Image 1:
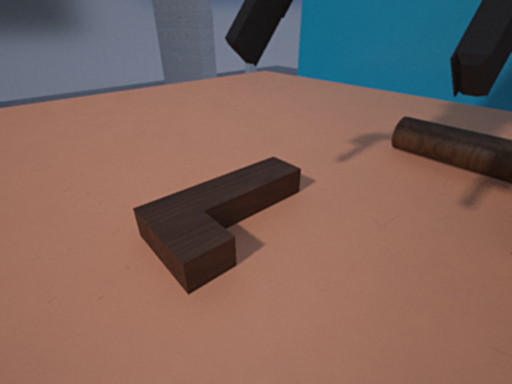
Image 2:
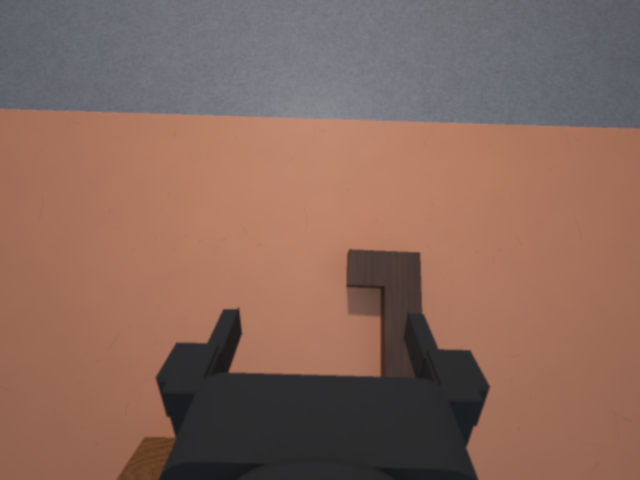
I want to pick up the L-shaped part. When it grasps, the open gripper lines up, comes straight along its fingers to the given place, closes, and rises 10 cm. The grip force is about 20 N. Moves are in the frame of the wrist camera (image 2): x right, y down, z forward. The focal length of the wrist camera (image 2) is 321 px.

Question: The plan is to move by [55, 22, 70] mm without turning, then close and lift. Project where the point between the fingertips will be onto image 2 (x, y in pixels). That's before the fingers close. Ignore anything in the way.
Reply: [401, 328]

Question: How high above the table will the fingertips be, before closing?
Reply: 13 mm

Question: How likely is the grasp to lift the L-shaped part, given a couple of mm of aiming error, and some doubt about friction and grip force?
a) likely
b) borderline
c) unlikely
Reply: a
